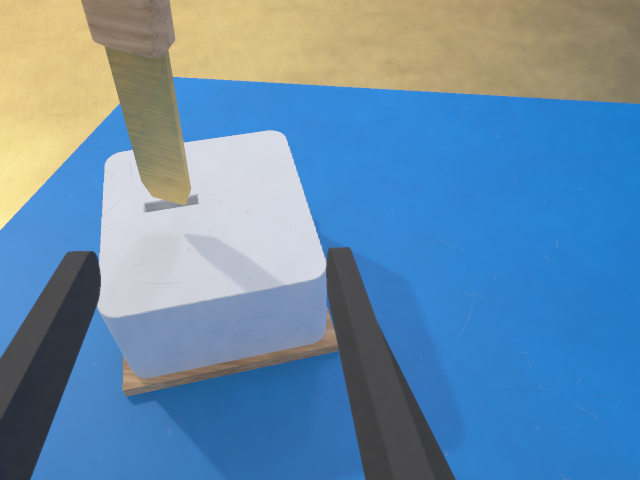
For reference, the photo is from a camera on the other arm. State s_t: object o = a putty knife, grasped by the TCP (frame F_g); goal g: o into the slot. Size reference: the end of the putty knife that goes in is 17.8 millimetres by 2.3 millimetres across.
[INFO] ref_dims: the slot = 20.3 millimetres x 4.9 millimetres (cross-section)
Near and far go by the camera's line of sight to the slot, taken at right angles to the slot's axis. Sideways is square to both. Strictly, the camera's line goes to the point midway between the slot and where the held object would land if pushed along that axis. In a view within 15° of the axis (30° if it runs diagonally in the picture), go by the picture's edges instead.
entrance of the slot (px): (171,203)
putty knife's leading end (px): (169,200)
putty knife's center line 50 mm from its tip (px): (144,85)
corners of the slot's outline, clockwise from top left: (144,203), (197,194), (198,203), (144,211)
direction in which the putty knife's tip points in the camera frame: [-0.09, 0.60, 0.80]
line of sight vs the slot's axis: 48 degrees
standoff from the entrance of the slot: 9.2 mm

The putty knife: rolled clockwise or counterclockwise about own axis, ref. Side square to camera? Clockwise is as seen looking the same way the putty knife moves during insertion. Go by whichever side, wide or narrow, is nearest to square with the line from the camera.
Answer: clockwise

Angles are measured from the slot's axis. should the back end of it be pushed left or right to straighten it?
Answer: left

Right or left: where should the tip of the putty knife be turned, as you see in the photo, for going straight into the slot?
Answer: right

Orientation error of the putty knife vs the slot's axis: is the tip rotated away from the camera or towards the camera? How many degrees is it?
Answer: away, 7 degrees

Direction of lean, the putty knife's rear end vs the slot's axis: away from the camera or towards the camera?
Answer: towards

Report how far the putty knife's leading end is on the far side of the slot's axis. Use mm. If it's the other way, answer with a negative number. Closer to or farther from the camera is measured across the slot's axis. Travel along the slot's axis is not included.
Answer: -8.4

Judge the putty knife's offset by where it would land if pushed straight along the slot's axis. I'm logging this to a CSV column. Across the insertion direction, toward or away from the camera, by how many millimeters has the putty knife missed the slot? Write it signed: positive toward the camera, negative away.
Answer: 8.4

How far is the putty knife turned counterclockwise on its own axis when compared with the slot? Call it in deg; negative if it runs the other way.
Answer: -28

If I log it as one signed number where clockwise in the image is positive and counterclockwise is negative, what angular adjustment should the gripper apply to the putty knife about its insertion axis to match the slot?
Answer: -28°
